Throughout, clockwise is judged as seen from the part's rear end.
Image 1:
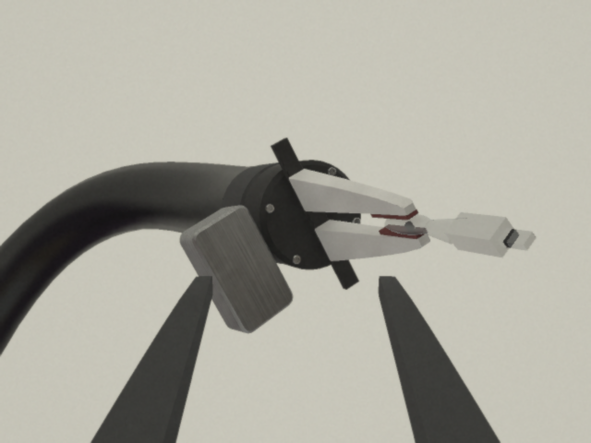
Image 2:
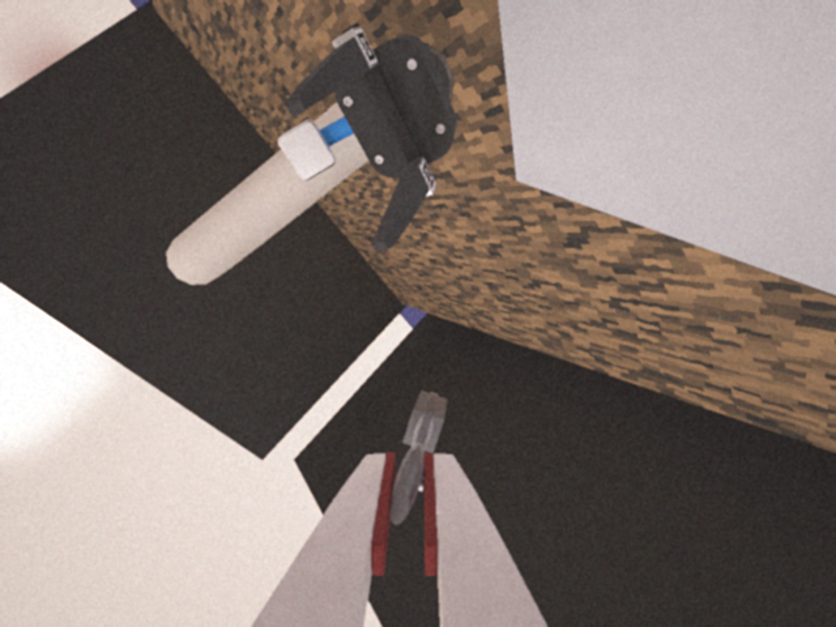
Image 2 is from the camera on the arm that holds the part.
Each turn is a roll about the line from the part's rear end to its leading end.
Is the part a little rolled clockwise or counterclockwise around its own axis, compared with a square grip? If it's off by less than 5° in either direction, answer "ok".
clockwise
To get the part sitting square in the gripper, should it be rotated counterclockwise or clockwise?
counterclockwise
